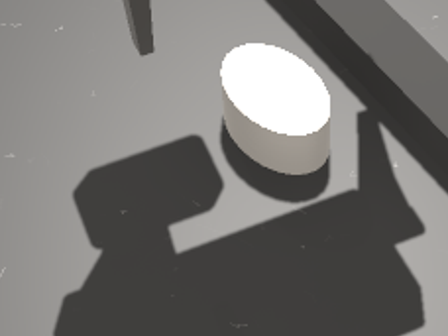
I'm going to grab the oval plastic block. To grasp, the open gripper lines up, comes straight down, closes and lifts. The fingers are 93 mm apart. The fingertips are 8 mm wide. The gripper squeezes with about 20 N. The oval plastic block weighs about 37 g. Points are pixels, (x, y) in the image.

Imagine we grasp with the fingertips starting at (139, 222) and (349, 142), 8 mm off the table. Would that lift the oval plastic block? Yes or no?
No
